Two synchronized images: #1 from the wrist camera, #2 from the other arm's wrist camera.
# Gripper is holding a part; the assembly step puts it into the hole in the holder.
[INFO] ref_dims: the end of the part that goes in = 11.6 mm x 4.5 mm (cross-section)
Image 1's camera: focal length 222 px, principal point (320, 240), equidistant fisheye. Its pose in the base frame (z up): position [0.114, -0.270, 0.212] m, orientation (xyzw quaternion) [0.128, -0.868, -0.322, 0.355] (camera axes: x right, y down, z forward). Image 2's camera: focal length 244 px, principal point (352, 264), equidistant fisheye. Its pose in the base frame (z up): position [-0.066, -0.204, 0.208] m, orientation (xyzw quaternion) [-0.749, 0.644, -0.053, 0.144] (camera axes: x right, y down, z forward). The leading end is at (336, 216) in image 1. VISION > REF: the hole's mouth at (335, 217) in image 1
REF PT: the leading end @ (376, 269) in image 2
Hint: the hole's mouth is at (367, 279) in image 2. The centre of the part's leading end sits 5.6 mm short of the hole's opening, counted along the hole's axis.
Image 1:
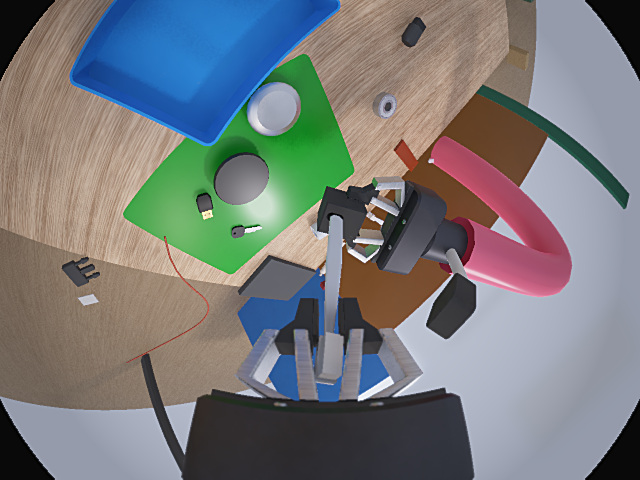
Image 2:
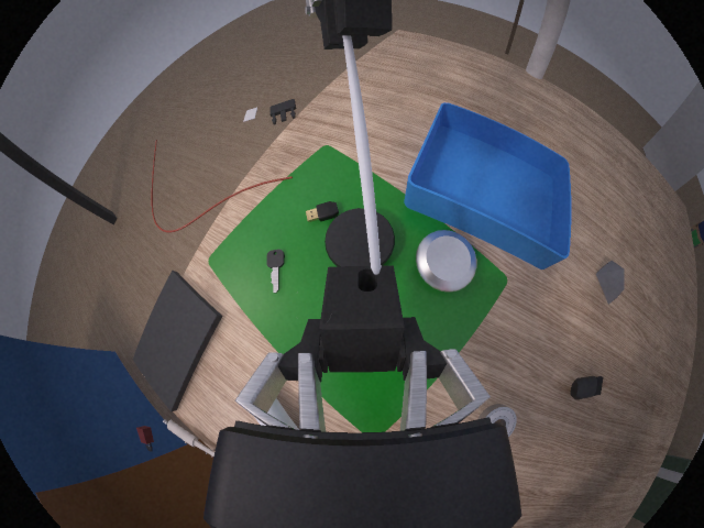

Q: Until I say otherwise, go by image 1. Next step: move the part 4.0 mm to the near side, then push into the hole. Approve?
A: No. That move goes the wrong way. Tilt the part's tail end 5° right and 4° to the near side, pivoting on its leading end. Move the part 4.0 mm to the far side. Then push it straight in.

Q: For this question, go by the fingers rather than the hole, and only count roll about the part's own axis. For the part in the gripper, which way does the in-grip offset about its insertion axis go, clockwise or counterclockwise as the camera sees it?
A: clockwise
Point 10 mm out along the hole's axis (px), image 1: (335, 223)
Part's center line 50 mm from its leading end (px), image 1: (334, 254)
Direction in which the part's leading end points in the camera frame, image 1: [0.09, -0.62, 0.78]
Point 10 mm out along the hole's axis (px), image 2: (367, 263)
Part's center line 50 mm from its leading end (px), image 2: (364, 161)
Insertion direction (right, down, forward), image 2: [0.04, 0.79, 0.61]
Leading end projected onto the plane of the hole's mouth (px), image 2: (375, 279)
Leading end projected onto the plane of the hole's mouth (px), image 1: (336, 214)

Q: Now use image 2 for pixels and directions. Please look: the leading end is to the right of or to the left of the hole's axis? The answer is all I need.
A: Right

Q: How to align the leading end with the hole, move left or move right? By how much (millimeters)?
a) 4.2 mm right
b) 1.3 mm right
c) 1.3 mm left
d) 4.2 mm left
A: d

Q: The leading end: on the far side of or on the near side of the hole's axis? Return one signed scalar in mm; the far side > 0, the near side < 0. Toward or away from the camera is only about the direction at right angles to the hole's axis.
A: 0.6

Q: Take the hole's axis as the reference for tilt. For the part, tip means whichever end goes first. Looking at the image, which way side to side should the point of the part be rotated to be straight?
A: Left

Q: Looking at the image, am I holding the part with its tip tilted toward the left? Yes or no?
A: No
